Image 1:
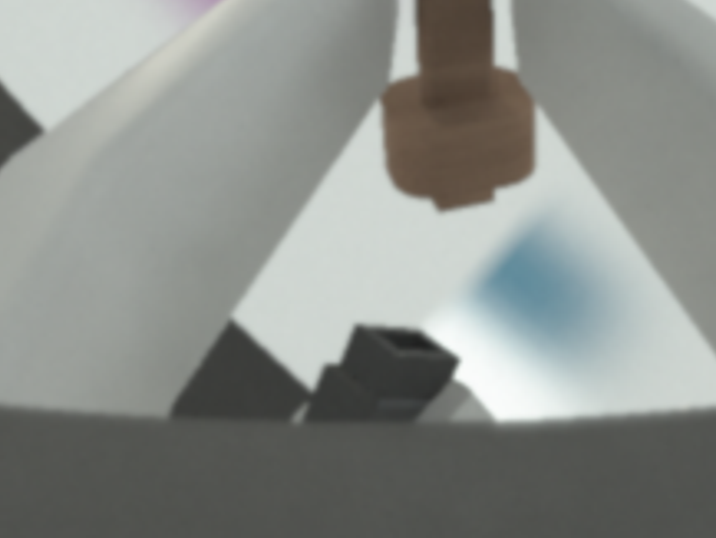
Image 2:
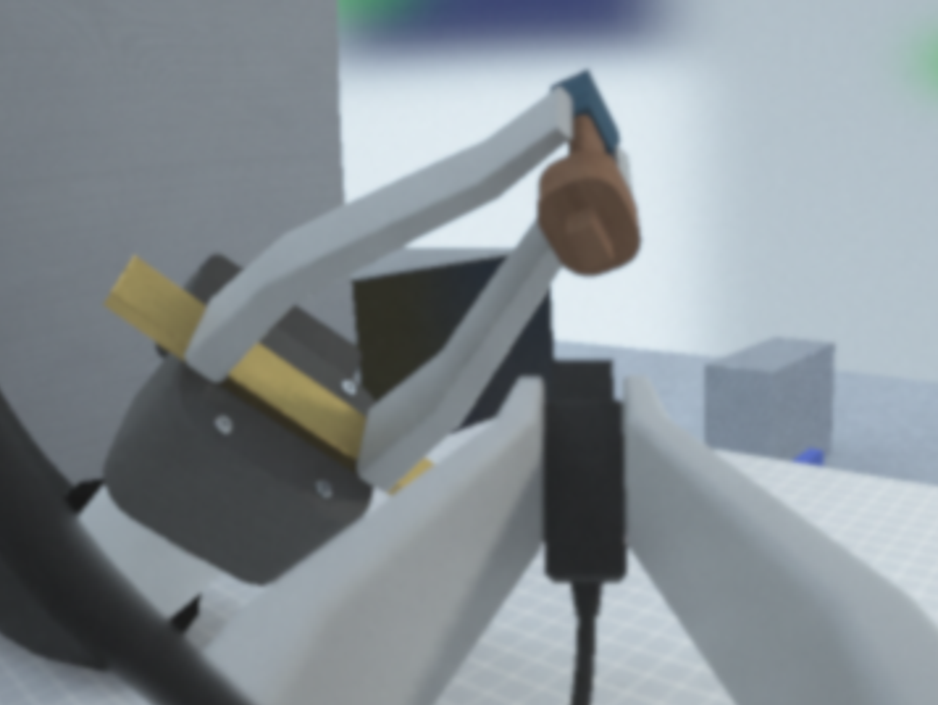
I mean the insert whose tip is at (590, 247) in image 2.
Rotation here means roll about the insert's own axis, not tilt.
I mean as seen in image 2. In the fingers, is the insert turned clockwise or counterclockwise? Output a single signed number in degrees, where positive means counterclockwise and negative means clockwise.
-17
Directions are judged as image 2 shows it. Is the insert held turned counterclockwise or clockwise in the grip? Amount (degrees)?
clockwise, 17°
